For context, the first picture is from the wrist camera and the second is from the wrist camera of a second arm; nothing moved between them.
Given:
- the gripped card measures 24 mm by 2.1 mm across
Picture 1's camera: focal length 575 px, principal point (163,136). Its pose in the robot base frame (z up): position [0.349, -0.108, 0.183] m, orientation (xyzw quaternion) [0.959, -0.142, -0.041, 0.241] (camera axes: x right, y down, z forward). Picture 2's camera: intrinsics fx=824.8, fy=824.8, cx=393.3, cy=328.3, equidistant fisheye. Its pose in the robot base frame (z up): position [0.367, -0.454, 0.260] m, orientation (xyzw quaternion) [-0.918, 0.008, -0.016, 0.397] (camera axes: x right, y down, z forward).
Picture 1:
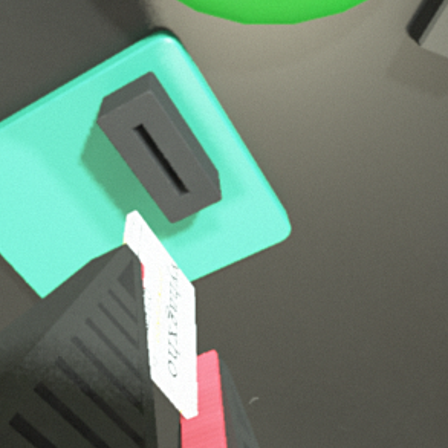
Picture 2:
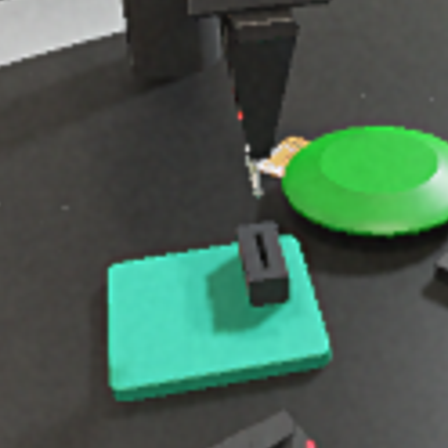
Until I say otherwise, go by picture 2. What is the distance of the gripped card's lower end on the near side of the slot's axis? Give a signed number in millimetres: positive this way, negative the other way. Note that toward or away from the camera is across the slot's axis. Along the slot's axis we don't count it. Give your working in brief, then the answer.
Picture 2: leading end at (254,180), slot at (261,250)
Picture 1: leading end at (161,252), slot at (161,162)
Let g be the gap along the axis, d the offset away from picture 2's camera, and s the offset to the right in picture 2
s ≈ -0.2 mm
In picture 2 it looks 27.2 mm out along the axis: 0.79 g + 0.61 d = 27.2
In picture 1 it looks 19.5 mm out along the axis: 0.51 g - 0.76 d - 0.39 s = 19.5
Solving: g = 35.7 mm, d = -1.6 mm
So: 1.6

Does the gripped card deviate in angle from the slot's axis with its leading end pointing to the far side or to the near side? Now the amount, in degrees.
near side, 2°
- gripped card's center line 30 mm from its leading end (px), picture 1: (156,365)
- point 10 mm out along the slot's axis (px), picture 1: (161,182)
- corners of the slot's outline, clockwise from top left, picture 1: (132,129), (141,124), (189,192), (180,197)
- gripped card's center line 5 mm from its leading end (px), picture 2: (253,169)
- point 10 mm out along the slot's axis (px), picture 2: (259,230)
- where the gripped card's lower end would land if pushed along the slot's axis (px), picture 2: (261,252)
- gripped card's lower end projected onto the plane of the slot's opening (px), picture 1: (163,166)
